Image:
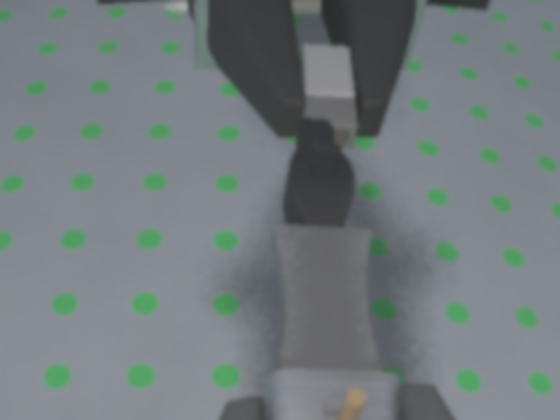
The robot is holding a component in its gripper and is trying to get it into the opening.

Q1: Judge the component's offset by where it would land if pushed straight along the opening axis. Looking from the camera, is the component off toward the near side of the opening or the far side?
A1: Near side

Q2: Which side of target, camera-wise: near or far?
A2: Near.

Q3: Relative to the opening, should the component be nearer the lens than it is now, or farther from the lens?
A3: Farther

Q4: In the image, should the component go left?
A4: No
